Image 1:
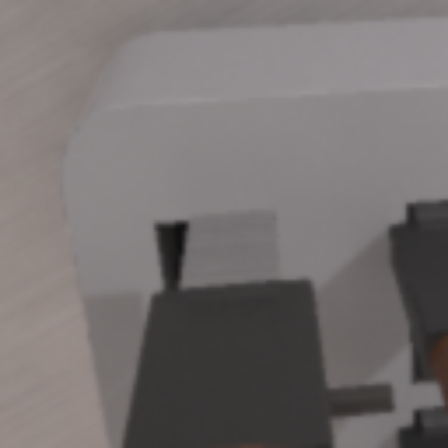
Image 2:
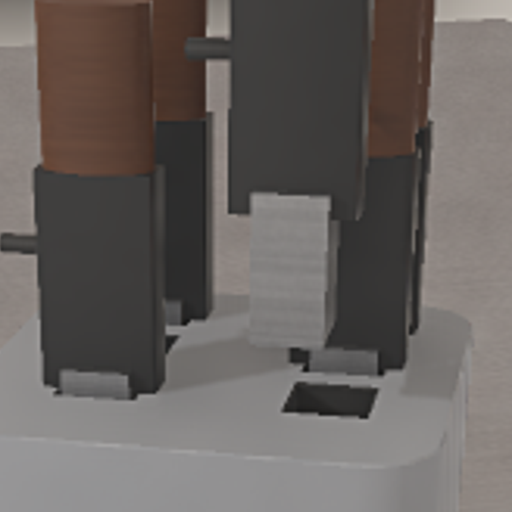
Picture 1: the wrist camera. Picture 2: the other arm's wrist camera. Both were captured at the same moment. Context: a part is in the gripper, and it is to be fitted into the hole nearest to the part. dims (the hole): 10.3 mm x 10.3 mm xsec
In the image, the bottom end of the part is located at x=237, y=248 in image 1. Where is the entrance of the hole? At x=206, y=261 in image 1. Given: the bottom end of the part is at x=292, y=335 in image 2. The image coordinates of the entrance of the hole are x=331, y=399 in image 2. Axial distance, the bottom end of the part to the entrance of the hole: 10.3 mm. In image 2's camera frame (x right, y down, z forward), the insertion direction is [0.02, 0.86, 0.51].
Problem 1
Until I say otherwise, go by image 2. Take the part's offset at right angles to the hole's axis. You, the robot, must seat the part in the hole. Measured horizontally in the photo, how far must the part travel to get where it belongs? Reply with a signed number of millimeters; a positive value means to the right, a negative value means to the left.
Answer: +5 mm

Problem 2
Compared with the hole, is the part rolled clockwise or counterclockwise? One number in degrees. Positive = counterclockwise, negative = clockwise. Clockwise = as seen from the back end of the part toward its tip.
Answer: 0

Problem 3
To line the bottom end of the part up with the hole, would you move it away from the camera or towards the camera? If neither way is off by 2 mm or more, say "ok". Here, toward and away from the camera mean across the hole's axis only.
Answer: away

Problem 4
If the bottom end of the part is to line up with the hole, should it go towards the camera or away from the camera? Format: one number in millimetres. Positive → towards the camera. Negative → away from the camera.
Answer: -5
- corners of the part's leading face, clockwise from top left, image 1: x=192, y=215, x=273, y=209, x=279, y=279, x=201, y=286
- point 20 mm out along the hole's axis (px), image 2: x=337, y=245
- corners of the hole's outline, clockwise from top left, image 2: x=298, y=382, x=376, y=388, x=366, y=417, x=284, y=411
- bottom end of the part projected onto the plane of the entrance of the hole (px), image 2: x=289, y=413
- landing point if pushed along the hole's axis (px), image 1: x=237, y=213
